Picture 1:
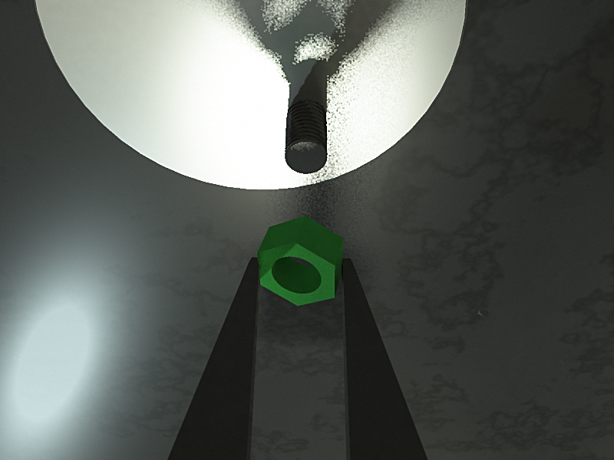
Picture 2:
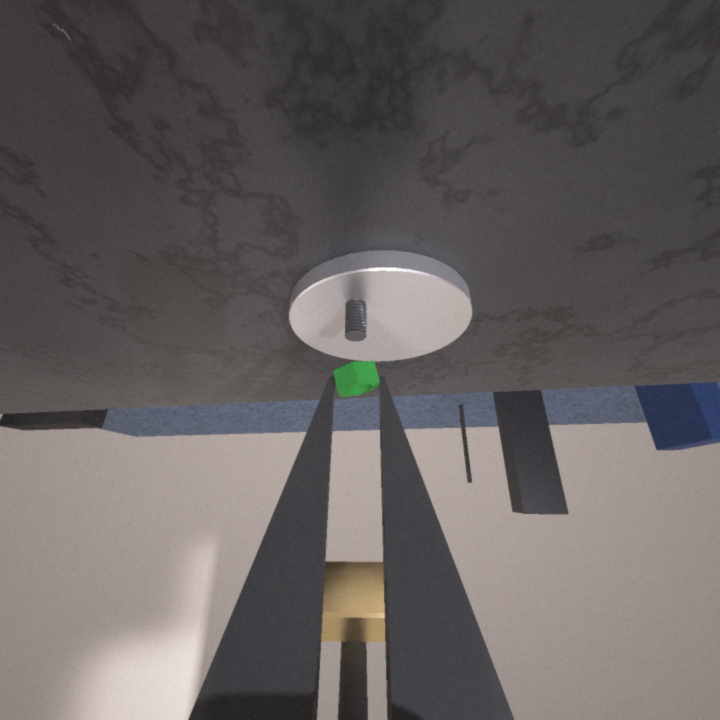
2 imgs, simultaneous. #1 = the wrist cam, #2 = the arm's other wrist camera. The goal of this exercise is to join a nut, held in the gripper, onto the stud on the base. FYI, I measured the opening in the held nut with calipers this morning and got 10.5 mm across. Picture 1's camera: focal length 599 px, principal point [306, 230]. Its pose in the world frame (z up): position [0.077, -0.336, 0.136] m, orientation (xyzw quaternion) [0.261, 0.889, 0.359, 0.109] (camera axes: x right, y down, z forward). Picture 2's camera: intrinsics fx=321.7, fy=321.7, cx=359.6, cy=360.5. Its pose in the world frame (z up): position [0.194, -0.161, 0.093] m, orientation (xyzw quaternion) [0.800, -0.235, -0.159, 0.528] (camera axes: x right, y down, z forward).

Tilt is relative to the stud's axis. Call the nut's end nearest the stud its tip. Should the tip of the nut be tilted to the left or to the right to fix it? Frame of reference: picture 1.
The tip should be tilted to the left.

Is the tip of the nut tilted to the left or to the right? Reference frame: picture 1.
The tip is tilted to the right.

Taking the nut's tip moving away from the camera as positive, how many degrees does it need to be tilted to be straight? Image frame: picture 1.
-2°

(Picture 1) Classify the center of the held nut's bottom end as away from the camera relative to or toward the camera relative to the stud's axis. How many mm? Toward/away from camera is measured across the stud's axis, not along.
away, 9 mm

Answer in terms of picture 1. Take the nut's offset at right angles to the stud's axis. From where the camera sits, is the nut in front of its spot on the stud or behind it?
behind
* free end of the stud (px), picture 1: [306, 158]
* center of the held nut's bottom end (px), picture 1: [306, 247]
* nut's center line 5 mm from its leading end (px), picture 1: [300, 263]
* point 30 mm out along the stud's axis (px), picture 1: [304, 254]
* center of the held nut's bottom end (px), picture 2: [354, 369]
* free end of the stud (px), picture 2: [355, 337]
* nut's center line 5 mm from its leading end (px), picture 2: [356, 380]
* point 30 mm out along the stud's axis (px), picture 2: [354, 402]
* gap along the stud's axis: 19 mm
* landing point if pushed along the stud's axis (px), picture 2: [354, 326]
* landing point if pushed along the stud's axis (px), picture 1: [307, 190]

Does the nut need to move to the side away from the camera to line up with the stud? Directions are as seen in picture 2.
Yes

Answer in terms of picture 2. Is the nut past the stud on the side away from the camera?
No
